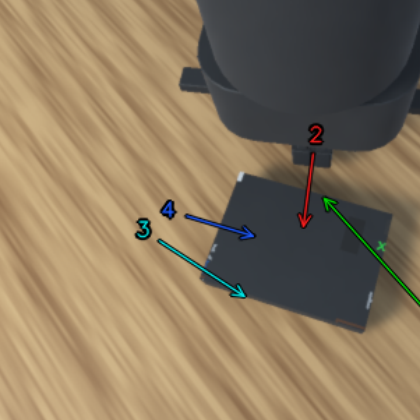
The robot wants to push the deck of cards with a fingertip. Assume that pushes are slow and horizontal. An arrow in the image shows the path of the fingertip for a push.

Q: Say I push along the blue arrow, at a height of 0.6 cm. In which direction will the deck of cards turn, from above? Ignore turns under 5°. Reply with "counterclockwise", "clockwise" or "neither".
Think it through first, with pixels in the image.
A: The push goes from (186, 216) to (253, 236).
In the image, it goes mostly right.
The center of mass is at (298, 249).
The push's line passes through the center of mass.
Pushing right, through the center of mass, slides it with almost no turn.
Answer: neither
